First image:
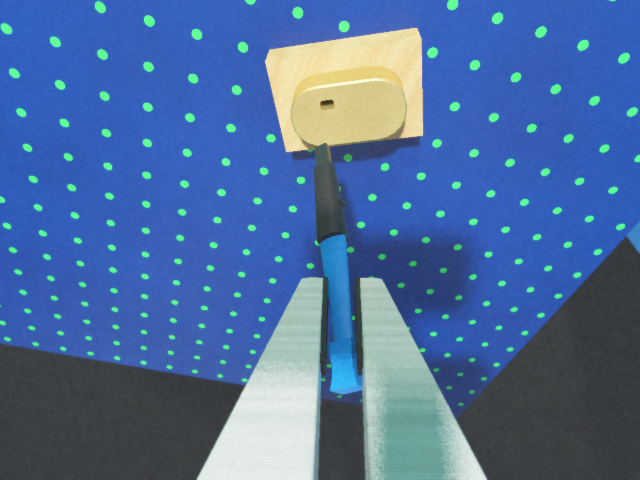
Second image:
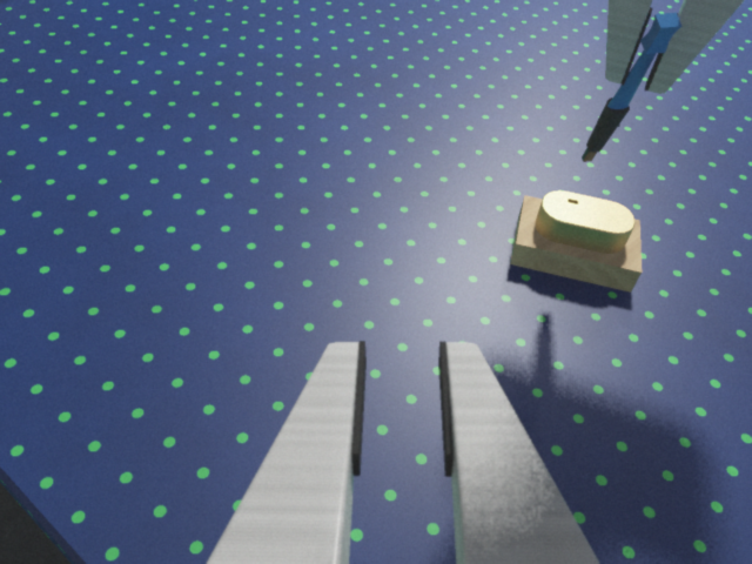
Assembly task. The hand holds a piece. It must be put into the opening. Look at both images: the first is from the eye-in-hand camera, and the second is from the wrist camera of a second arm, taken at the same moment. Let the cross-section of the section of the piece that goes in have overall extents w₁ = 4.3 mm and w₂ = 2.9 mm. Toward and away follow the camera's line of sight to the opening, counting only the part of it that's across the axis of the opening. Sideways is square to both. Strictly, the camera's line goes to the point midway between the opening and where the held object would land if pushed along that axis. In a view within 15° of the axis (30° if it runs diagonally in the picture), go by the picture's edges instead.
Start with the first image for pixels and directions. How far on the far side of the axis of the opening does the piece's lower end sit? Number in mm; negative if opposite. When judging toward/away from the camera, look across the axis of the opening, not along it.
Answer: +3
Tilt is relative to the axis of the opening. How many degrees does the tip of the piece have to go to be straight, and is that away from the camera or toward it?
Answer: 18.4°, away from the camera
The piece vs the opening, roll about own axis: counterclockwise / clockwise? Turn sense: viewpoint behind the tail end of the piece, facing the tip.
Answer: counterclockwise
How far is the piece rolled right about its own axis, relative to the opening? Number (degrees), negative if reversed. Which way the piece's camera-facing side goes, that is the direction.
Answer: -24.1
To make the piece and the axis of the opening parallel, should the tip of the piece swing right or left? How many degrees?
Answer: 7.8 deg right
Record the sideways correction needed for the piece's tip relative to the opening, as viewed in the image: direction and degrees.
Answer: Right, 7.8°
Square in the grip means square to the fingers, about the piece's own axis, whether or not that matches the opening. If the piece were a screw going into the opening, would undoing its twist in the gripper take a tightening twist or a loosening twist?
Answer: It would take a tightening twist of 30.4 degrees.
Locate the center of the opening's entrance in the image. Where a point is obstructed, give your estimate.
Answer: (327,104)
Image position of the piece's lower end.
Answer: (322,147)
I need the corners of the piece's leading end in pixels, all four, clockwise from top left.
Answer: (313,147), (325,141), (330,147), (318,152)
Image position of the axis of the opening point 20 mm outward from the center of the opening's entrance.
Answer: (325,132)
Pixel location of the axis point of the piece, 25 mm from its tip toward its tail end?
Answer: (329,214)
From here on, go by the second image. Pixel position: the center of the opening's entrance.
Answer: (573,201)
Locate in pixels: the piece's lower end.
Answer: (586,158)
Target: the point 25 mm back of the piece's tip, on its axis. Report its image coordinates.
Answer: (609,120)
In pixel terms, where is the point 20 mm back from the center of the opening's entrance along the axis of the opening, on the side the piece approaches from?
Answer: (587,164)
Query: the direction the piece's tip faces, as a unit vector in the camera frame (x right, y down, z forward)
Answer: [-0.04, 0.41, 0.91]
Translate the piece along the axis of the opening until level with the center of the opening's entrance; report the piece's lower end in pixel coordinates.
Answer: (569,204)
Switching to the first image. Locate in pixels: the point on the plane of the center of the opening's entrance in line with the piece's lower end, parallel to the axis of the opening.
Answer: (324,112)
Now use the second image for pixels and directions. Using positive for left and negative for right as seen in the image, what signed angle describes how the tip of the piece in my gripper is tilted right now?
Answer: 6.8°
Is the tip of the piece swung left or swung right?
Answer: It's swung left.
